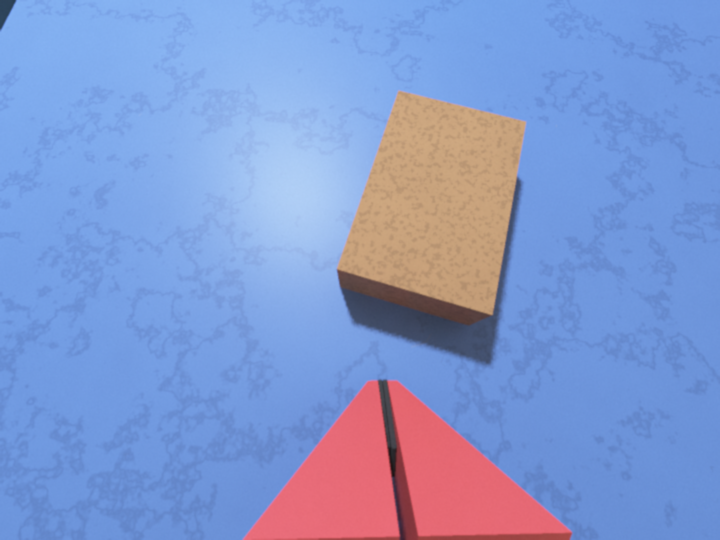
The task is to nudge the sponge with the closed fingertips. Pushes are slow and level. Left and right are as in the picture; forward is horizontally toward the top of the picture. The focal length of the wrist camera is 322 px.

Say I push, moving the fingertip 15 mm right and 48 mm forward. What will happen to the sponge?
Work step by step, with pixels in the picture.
The push goes from (381, 392) to (414, 272).
In the picture, it goes mostly up.
The center of mass is at (432, 204).
The push's line passes through the center of mass.
Pushing up, through the center of mass, slides it with almost no turn.
Answer: It slides along with almost no turn.

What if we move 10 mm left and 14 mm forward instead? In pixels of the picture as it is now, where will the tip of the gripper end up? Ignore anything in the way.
(355, 354)
